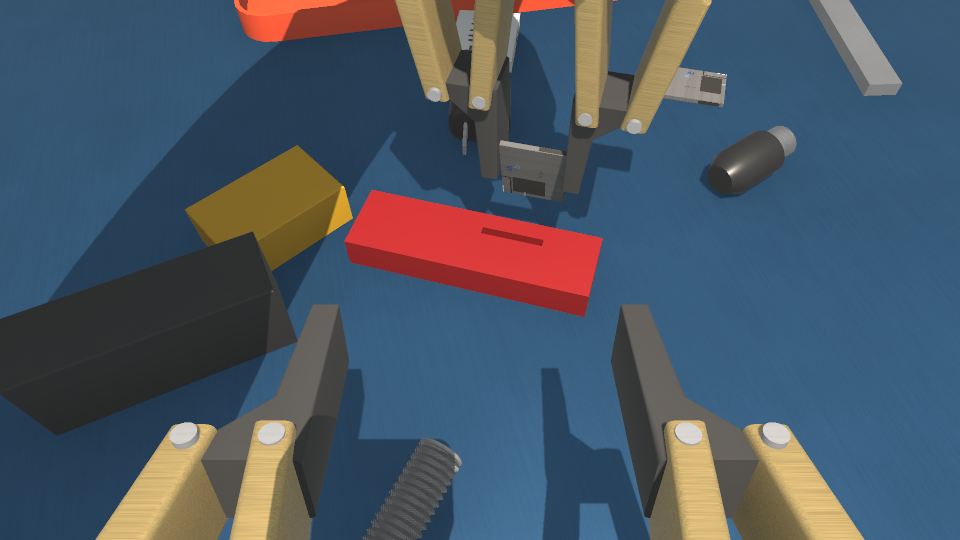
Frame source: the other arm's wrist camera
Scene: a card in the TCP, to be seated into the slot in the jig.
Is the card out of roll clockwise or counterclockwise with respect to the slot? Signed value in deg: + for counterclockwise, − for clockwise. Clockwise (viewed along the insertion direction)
1
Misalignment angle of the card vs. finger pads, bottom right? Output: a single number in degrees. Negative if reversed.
0
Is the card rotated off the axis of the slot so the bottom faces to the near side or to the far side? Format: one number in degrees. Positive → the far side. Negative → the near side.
13
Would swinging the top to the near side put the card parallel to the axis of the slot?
no
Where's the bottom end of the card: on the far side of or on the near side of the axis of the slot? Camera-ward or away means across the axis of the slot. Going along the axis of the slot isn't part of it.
far side
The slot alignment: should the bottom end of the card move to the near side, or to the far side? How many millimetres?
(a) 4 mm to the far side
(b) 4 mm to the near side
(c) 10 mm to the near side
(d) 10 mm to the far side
c
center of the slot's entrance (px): (512, 236)
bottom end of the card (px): (533, 194)
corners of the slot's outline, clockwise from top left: (483, 227), (543, 240), (541, 246), (480, 232)
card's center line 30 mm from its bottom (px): (533, 151)
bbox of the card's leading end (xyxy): [503, 187, 564, 202]
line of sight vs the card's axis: 30 degrees
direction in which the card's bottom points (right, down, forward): [0.08, 0.40, 0.91]
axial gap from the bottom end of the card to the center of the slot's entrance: 14 mm
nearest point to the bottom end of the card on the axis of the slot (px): (512, 213)
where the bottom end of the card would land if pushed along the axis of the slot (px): (532, 218)
